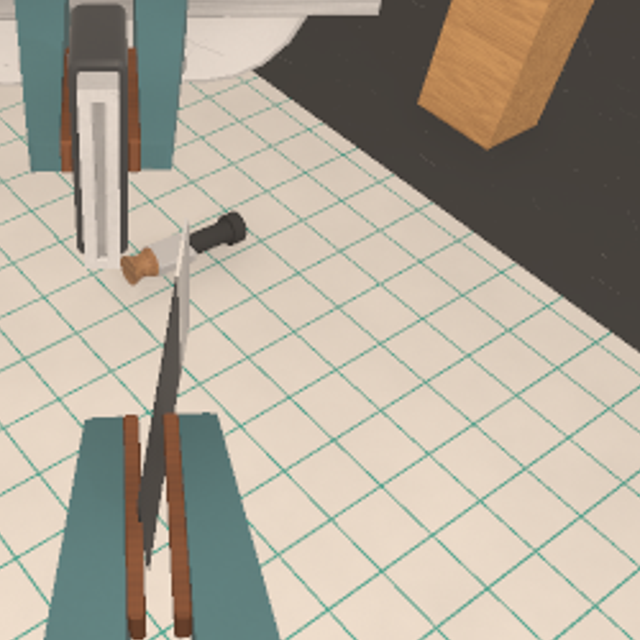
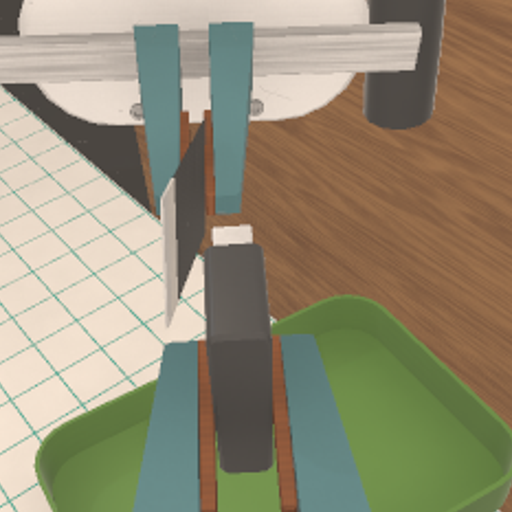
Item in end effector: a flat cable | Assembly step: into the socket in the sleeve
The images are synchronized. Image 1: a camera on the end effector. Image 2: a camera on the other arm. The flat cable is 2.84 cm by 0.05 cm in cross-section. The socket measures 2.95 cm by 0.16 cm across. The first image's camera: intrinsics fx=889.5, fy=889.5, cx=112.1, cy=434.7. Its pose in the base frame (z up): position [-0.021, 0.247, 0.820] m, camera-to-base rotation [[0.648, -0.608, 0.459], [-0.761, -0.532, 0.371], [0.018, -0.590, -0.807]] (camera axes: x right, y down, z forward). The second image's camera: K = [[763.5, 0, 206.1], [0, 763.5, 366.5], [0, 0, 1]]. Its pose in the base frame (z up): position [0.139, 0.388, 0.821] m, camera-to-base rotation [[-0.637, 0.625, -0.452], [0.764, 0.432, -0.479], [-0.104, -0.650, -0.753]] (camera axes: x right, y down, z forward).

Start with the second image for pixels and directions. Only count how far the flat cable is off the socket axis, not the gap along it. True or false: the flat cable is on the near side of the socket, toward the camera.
False

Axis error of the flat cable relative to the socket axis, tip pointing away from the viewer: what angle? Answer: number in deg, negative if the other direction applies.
-15

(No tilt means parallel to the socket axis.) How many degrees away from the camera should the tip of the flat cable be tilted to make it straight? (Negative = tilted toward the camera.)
15°

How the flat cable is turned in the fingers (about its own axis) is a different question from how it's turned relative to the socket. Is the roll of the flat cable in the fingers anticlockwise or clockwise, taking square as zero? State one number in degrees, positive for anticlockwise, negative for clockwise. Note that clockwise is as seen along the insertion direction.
1
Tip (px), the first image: (187, 275)
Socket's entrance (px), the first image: (100, 187)
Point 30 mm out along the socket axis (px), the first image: (100, 316)
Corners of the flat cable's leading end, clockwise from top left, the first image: (185, 220), (188, 220), (189, 321), (186, 320)
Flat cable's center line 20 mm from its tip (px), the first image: (168, 388)
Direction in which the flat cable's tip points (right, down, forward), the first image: [0.17, -0.90, 0.39]
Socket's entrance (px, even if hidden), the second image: (236, 300)
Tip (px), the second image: (164, 268)
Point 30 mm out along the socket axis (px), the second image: (229, 189)
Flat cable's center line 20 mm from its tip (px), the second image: (185, 221)
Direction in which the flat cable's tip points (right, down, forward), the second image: [-0.18, 0.60, -0.78]
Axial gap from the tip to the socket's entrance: 15 mm
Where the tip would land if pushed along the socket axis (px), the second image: (163, 326)
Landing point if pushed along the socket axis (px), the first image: (182, 215)
